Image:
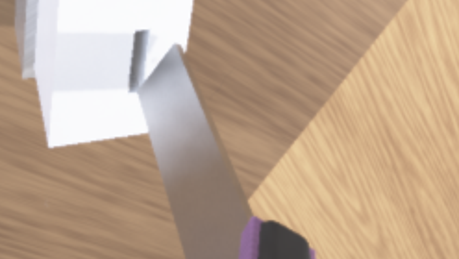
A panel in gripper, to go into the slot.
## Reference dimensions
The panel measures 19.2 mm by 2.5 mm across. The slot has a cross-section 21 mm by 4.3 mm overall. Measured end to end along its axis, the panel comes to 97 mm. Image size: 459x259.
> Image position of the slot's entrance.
(138, 62)
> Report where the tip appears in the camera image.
(158, 67)
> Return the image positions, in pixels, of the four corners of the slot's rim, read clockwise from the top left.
(135, 31), (149, 30), (142, 92), (128, 93)
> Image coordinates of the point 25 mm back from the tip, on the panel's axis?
(180, 129)
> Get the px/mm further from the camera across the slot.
2.8
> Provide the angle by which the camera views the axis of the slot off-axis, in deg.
37
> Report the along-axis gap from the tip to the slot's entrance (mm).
3
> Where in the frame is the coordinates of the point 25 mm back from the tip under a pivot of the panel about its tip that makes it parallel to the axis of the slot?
(185, 121)
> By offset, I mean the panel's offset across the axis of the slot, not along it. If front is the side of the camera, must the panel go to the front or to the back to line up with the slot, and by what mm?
To the front, 3 mm.
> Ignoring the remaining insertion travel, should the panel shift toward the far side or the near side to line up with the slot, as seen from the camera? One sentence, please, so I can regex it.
It should shift toward the near side.
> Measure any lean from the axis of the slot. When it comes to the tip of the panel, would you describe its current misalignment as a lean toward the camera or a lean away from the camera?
Toward
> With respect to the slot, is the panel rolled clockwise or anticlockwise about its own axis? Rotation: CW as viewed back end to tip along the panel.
clockwise
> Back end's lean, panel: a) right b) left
b
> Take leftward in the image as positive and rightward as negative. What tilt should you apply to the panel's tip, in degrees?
4°
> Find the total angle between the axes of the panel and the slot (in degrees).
6
